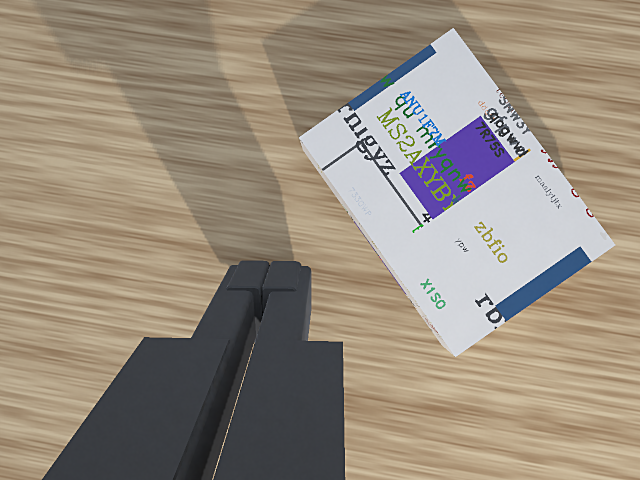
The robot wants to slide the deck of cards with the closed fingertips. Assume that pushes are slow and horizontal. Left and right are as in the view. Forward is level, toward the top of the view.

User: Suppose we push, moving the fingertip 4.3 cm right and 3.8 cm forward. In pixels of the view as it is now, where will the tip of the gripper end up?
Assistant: (387, 185)

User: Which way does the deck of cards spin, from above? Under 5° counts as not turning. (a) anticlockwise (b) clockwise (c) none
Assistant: b

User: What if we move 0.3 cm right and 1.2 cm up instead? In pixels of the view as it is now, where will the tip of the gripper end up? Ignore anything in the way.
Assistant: (275, 289)
